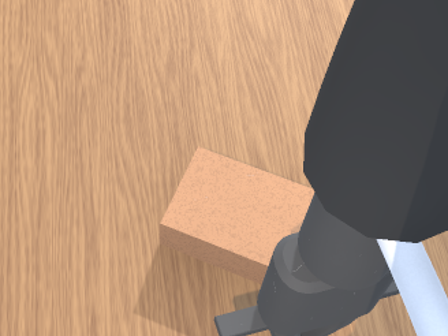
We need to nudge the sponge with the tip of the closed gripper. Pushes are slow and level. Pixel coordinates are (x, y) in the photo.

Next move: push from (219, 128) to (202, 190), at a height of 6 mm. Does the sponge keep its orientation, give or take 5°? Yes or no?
No
